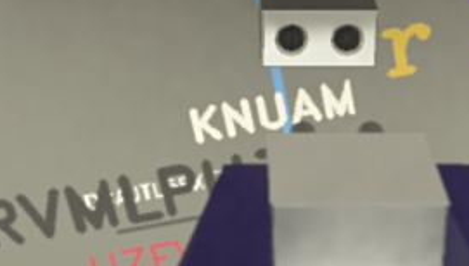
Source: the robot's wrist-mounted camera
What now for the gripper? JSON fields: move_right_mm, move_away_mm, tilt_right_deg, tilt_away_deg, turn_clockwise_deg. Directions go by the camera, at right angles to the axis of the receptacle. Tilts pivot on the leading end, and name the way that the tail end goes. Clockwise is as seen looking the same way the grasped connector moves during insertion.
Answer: {"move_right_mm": 0.1, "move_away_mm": -0.2, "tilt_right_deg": 0, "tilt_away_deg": 0, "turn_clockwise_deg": 0}
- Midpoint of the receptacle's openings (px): [319, 40]
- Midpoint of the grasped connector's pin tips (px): [336, 133]
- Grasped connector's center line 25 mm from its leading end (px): [357, 240]
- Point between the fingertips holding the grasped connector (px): [345, 185]
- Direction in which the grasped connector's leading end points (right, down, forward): [0.00, -0.42, 0.91]
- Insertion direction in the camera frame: [0.00, -0.42, 0.91]
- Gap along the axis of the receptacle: 31.4 mm
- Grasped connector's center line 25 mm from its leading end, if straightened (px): [357, 240]
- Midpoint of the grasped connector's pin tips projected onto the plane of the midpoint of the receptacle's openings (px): [318, 41]
